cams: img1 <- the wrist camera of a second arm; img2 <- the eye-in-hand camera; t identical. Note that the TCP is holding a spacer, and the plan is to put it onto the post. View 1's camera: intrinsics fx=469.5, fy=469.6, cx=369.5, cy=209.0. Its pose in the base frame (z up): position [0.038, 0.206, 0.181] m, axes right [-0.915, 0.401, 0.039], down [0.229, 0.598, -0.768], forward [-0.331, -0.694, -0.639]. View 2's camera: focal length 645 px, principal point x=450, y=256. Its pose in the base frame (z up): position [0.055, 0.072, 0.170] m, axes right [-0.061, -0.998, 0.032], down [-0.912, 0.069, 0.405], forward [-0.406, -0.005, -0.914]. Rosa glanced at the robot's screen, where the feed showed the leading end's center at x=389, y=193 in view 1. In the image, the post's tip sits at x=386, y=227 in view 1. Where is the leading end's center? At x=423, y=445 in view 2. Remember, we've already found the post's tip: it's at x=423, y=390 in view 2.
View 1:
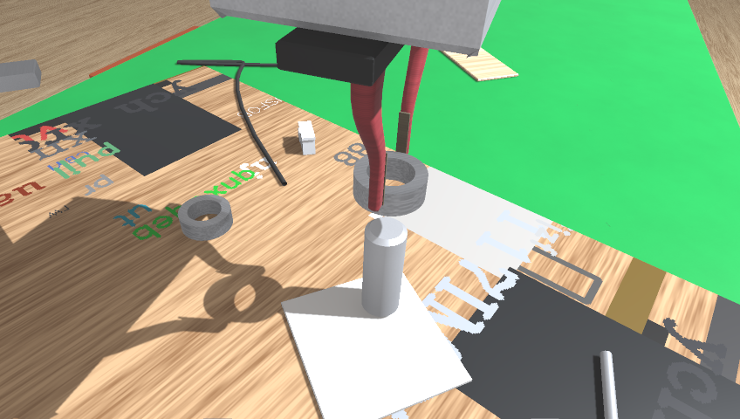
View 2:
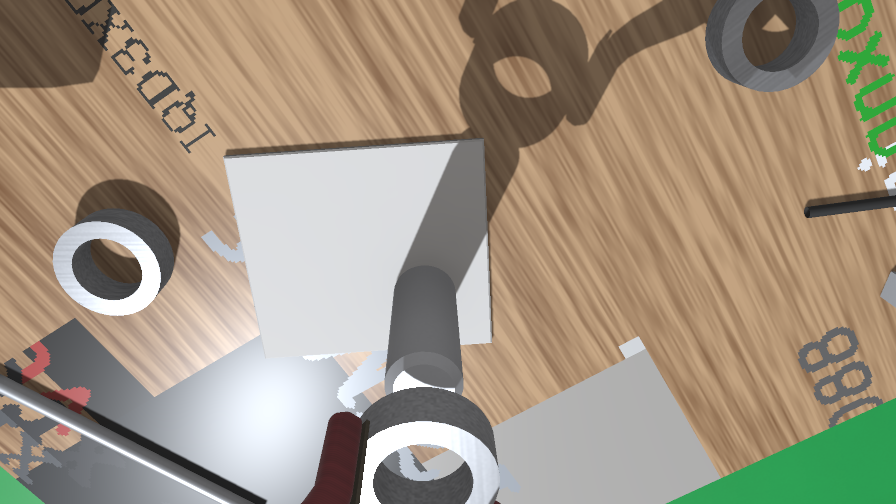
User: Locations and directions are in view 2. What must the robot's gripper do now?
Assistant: It's lined up and straight, so push it straight on.

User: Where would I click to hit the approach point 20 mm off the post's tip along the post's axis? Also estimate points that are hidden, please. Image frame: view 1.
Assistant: x=389, y=189

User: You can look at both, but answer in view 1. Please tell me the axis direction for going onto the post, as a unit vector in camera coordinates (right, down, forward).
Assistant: [-0.04, 0.77, 0.64]

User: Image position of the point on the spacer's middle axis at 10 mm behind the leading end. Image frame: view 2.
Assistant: x=423, y=482

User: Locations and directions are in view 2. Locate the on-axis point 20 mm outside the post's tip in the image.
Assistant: x=423, y=452

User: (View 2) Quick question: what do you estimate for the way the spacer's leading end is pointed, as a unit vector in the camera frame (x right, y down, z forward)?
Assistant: [-0.03, -0.40, 0.91]

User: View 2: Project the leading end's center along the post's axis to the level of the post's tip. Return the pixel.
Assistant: x=423, y=390

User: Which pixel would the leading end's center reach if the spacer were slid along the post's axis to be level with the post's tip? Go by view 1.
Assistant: x=386, y=227
